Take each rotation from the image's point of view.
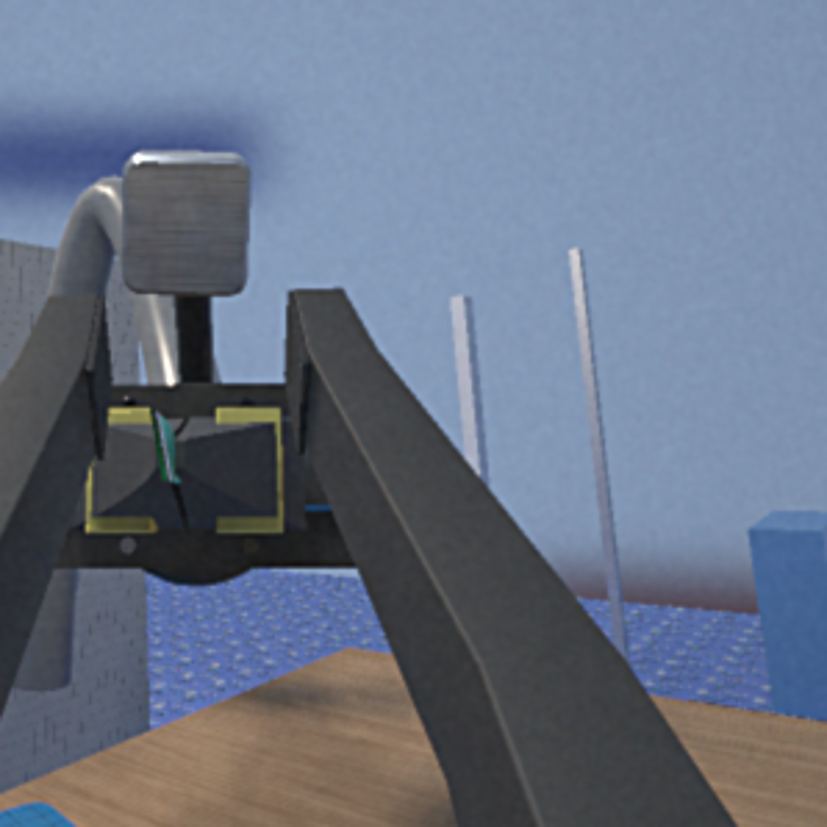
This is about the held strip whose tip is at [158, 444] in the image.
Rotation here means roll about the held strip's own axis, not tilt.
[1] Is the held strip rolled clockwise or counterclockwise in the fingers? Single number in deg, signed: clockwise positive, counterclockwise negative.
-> -11
